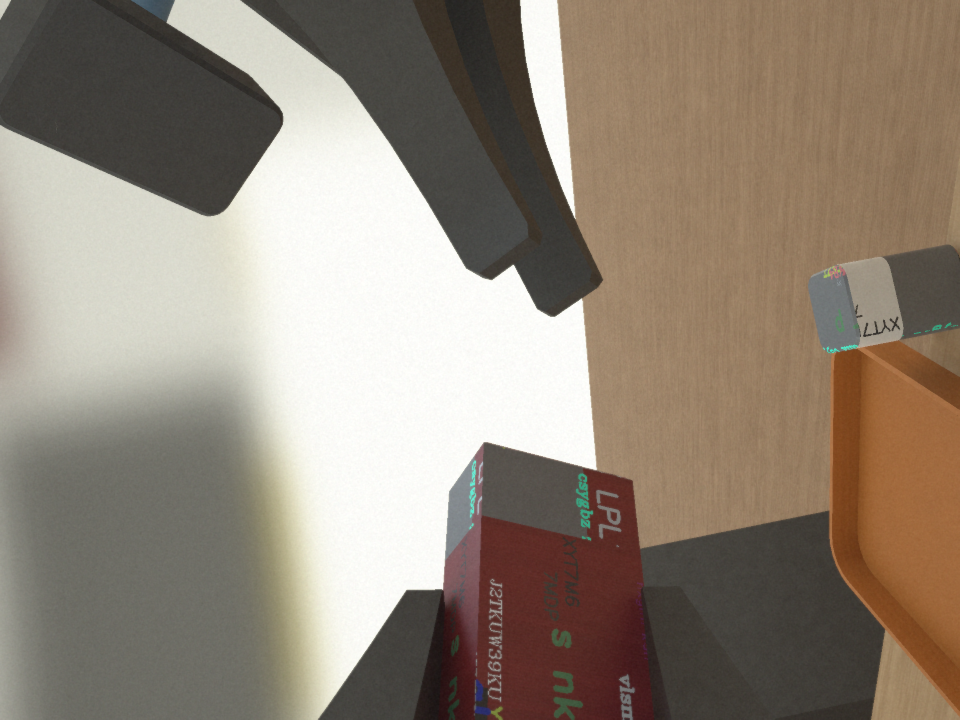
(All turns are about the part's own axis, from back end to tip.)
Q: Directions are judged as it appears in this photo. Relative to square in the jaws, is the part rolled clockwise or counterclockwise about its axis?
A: Clockwise
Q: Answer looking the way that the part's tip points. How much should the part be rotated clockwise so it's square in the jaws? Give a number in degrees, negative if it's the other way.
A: -27
